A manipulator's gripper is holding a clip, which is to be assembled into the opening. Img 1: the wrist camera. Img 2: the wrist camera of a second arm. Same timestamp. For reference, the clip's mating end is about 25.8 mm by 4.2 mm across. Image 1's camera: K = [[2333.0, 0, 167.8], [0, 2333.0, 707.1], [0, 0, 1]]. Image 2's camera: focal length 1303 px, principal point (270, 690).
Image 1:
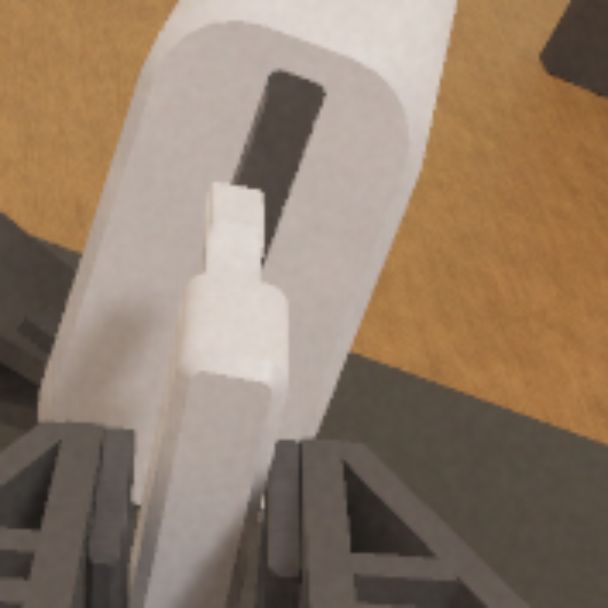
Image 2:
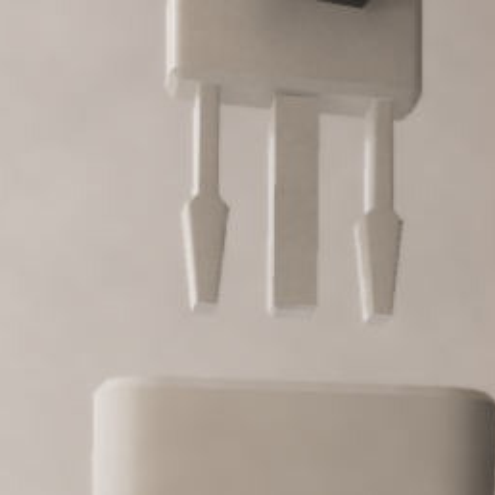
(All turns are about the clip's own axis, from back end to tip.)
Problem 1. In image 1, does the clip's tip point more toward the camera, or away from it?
Away
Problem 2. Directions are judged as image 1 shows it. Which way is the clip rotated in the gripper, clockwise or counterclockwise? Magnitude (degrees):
Clockwise, 7°
